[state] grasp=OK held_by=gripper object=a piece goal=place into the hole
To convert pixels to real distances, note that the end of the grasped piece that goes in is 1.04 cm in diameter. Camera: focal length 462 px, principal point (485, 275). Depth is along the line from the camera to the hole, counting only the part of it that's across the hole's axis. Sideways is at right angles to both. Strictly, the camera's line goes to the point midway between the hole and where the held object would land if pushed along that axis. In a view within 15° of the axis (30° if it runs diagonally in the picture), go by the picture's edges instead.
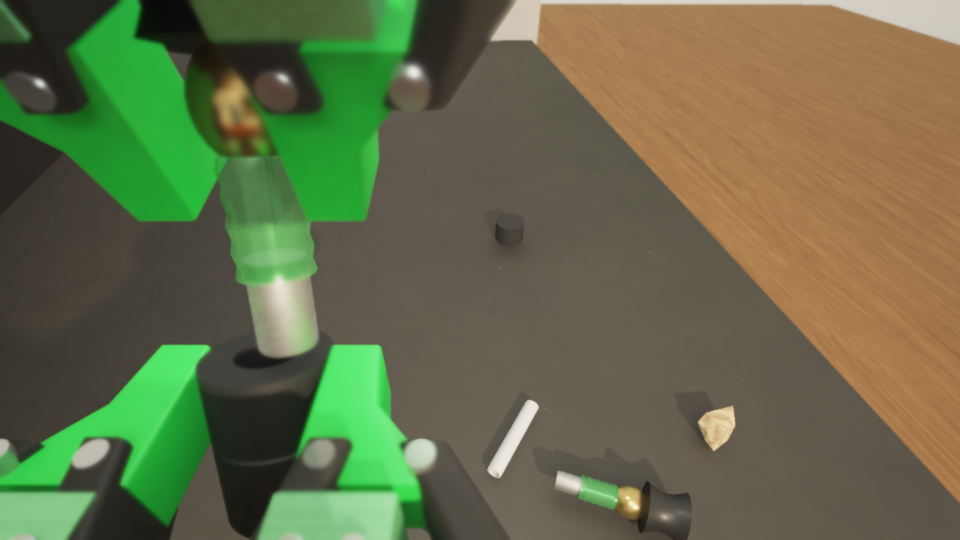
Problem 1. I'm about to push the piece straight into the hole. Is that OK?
No. Move the piece 4 mm left and 3 mm away from the camera. Then guide it straight in.
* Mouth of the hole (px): (267, 353)
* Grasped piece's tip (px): (289, 344)
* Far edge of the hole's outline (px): (266, 341)
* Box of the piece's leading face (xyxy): [260, 332, 317, 357]
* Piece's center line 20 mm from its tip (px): (272, 240)
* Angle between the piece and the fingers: 34 degrees
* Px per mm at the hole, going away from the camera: 2.2
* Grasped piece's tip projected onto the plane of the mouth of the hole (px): (291, 356)
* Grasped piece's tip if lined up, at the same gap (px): (265, 341)
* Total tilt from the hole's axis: 1 degree
